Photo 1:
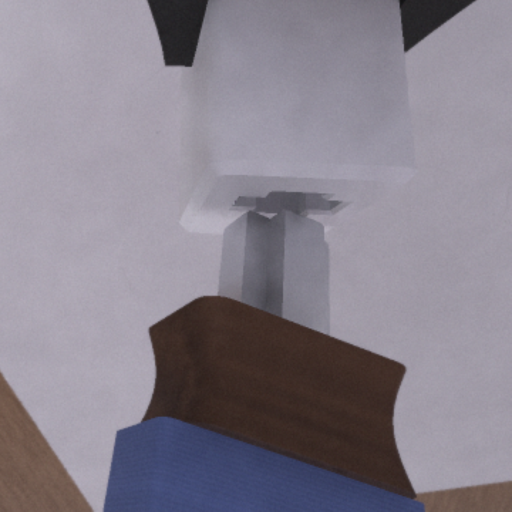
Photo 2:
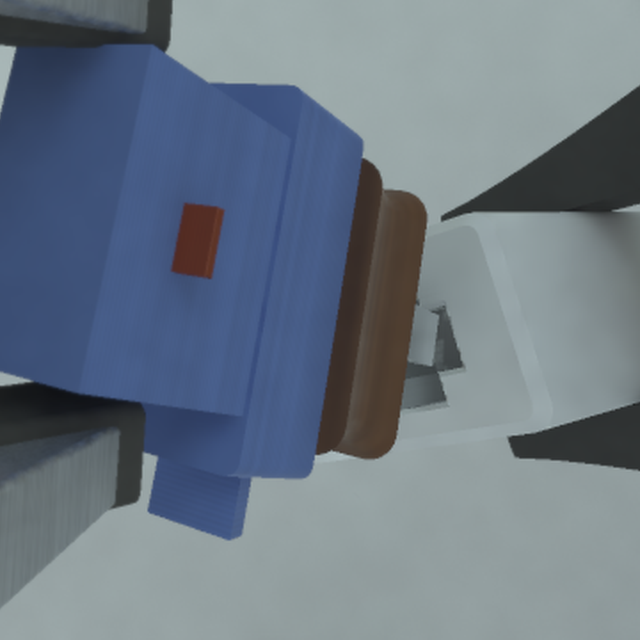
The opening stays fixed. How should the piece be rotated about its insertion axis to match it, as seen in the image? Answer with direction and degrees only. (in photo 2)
counterclockwise 21 degrees
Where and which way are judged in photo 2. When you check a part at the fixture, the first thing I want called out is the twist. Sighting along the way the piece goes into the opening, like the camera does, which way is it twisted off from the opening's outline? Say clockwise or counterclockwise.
clockwise
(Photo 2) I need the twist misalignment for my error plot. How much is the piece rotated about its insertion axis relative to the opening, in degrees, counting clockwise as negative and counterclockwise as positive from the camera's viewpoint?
-21°
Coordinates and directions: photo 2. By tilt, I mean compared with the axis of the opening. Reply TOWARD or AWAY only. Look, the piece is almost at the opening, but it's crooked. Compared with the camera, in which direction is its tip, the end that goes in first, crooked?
AWAY
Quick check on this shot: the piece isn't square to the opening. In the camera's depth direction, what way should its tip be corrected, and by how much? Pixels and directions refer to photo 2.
Toward the camera, 18°
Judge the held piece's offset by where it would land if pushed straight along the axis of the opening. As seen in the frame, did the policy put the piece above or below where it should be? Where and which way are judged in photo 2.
Above
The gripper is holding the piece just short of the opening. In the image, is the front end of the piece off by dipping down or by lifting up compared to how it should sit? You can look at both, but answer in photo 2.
down
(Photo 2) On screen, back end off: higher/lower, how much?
Higher, 9°
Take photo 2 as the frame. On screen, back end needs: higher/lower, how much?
Lower, 9°
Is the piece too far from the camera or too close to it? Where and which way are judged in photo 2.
Too close to the camera, by 1.1 mm.
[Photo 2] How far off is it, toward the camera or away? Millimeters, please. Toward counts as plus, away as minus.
+1.1 mm
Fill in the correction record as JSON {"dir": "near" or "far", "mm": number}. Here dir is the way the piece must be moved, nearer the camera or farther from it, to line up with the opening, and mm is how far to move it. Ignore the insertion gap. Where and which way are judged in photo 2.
{"dir": "far", "mm": 1.1}
